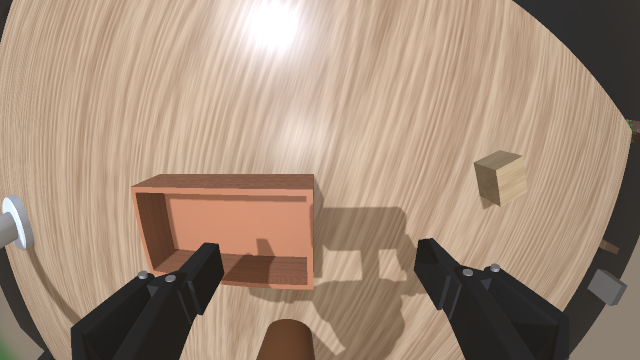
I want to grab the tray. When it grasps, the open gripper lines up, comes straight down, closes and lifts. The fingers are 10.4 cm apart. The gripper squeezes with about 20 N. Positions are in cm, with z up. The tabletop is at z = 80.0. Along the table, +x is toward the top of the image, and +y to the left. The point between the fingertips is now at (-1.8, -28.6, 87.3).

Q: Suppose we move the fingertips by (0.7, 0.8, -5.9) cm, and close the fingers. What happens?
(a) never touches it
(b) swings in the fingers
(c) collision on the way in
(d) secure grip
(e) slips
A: d
